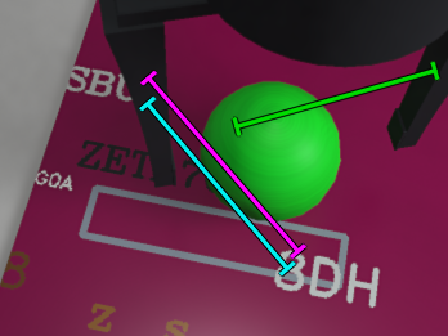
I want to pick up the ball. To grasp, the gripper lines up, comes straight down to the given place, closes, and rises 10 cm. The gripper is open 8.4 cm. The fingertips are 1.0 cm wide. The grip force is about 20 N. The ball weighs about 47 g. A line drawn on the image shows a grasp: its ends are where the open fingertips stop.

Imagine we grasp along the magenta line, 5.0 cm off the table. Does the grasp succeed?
No.
